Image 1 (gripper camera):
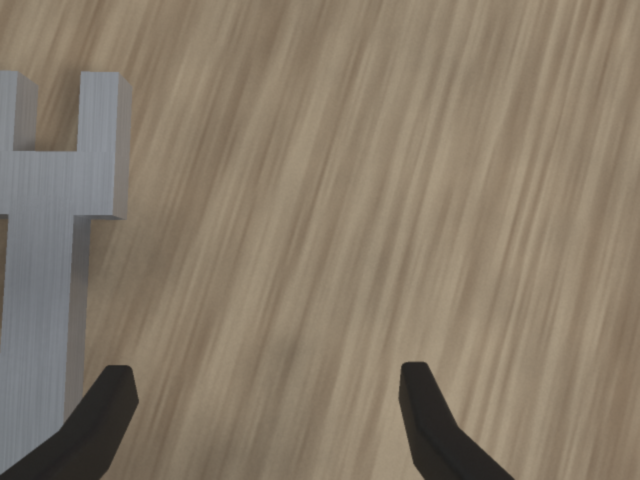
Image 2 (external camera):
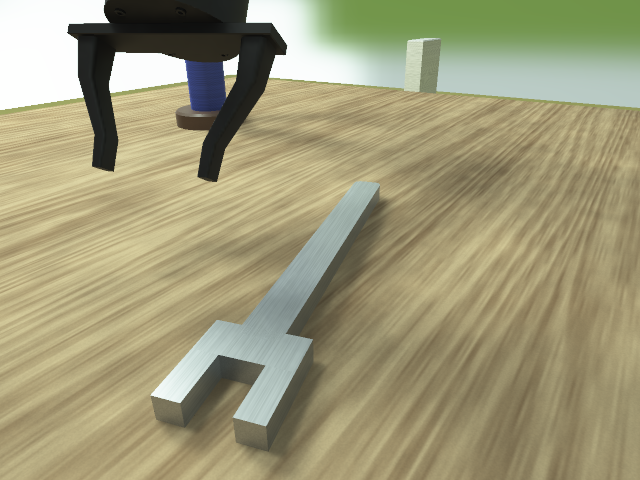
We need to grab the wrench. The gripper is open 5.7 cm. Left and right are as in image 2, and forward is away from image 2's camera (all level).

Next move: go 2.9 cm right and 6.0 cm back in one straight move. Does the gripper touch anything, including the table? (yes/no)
no
